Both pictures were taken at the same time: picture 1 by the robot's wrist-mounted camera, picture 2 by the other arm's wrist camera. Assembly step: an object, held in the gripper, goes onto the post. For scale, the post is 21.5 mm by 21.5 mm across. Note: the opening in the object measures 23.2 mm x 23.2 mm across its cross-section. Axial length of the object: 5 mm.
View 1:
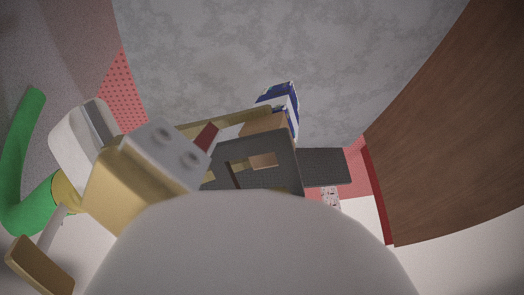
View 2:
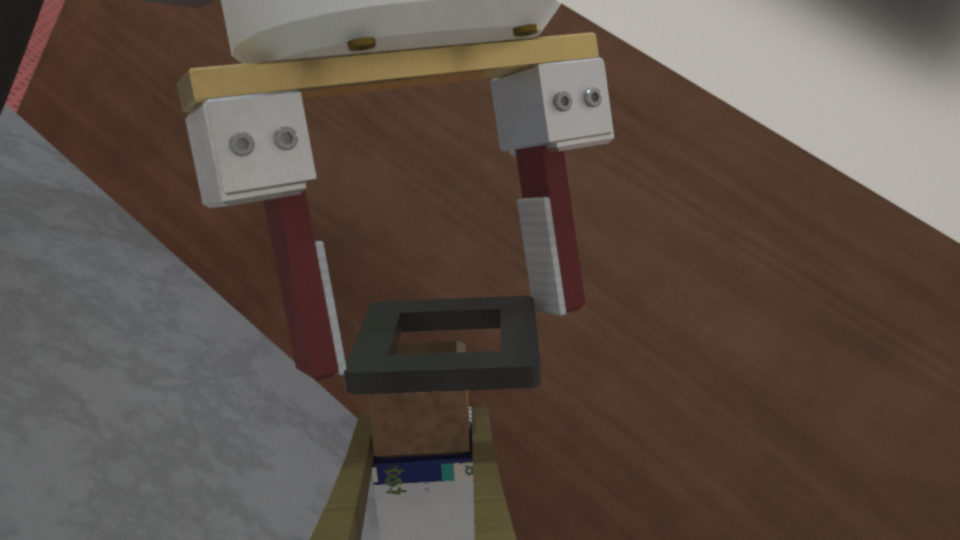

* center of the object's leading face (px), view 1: (257, 171)
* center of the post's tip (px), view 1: (265, 151)
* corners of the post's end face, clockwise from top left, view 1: (242, 139), (277, 130), (288, 162), (255, 168)
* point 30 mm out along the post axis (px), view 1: (251, 195)
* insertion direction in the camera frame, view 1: [0.18, -0.51, 0.84]
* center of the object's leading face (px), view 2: (448, 350)
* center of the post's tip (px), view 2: (418, 360)
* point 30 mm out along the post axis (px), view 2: (407, 237)
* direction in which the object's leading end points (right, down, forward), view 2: [0.05, 0.94, 0.32]
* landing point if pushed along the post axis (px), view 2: (450, 371)
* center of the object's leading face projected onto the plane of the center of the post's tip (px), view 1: (259, 165)

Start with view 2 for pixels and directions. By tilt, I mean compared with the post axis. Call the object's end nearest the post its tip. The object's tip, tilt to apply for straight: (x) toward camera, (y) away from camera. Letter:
y

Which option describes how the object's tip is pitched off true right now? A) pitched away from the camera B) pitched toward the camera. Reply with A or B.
B

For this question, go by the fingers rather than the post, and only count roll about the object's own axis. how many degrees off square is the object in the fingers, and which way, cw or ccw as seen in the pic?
31° cw

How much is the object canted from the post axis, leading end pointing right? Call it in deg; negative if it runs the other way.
0

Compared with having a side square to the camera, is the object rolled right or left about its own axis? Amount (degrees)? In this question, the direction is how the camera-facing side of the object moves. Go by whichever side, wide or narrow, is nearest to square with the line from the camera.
left, 5°

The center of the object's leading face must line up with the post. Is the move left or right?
left

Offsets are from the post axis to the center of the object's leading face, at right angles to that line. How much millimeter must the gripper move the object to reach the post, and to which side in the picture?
7.0 mm to the left

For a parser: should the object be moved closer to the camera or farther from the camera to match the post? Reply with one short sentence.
It should be moved farther from the camera.

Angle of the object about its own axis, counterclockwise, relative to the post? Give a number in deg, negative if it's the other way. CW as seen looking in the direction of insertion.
-3

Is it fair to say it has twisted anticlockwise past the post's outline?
No

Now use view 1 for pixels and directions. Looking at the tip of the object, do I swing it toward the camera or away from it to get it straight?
Toward

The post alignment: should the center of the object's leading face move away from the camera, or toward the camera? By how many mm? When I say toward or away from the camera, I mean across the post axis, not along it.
toward, 9.3 mm
